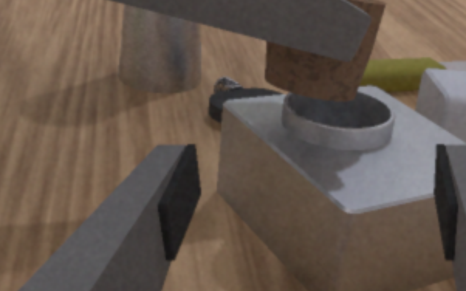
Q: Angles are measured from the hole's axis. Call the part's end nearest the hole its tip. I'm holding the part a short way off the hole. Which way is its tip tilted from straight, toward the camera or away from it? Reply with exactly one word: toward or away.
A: toward
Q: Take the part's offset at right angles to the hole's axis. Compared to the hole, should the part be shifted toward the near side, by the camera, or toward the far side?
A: Toward the far side, 2.0 mm.
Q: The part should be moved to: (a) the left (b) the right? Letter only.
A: b
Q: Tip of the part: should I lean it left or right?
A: Right.
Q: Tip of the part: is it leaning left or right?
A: Left.
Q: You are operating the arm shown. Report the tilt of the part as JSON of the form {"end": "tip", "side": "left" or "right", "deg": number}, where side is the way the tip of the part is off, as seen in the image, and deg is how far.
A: {"end": "tip", "side": "left", "deg": 4}
